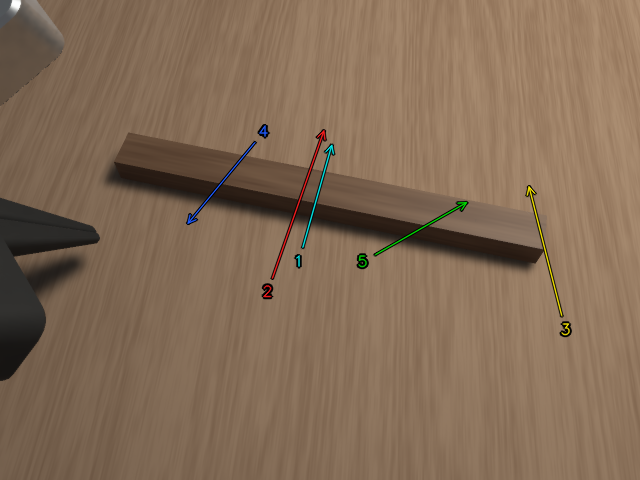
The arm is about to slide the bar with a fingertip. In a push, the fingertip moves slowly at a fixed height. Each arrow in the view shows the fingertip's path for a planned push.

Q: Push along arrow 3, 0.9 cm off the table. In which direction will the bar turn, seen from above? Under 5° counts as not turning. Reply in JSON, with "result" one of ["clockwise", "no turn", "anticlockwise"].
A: {"result": "anticlockwise"}
